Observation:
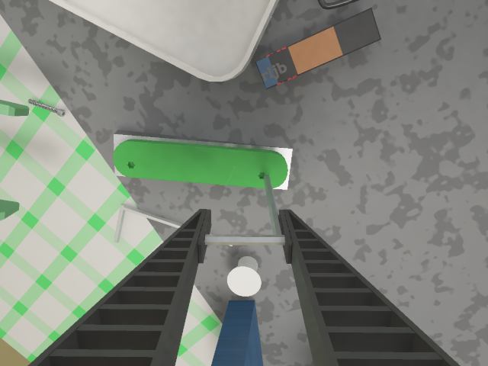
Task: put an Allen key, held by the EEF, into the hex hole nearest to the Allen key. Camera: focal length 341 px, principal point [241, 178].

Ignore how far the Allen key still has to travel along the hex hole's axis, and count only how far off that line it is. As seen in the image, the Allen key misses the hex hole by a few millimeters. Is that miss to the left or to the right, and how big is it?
To the right, 2.5 mm
